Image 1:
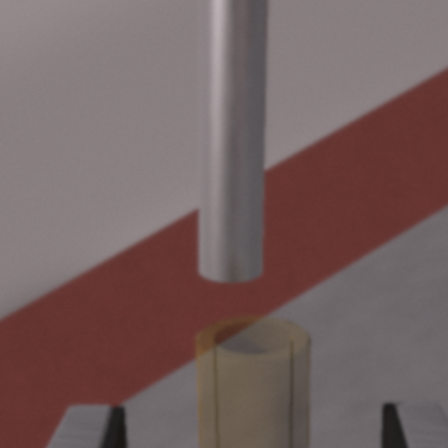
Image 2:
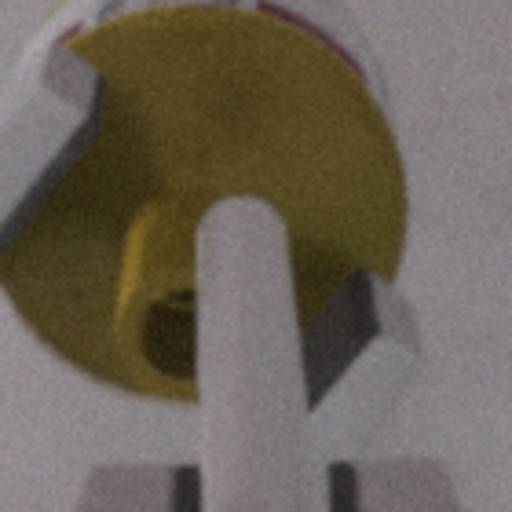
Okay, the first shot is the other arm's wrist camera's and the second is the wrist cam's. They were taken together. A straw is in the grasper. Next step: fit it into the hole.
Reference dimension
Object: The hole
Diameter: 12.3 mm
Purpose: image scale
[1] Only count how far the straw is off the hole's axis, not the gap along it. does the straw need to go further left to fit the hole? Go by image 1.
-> no

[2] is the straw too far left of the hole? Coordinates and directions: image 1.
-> yes

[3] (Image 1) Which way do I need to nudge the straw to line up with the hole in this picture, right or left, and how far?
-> Right, 3 mm

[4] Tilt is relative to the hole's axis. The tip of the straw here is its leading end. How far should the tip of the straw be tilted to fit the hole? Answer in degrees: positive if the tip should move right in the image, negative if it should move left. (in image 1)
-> +2°

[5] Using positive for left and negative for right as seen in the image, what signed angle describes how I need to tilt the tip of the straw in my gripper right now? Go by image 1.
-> -2°

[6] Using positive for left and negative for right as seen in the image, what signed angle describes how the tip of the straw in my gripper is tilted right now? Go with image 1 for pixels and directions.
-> 2°

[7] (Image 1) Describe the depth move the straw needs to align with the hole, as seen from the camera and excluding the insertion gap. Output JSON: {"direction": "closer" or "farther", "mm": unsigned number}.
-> {"direction": "closer", "mm": 16}
